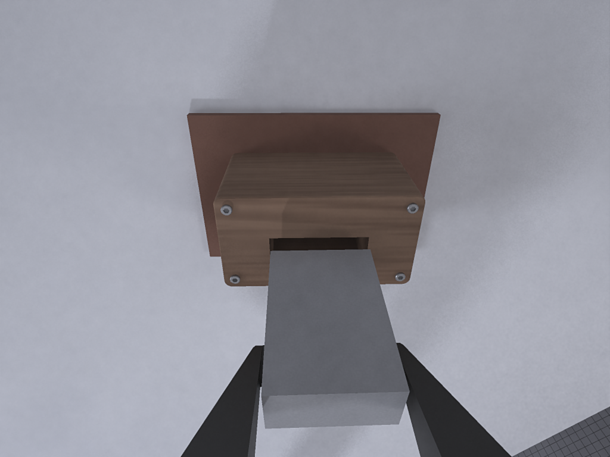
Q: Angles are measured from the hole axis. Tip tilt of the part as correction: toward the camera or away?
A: As correction, the tip should be tilted 5° away from the camera.
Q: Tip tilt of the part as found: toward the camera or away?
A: As found, the tip is tilted 5° toward the camera.
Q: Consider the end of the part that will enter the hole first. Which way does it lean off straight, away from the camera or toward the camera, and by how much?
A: Toward the camera, 5°
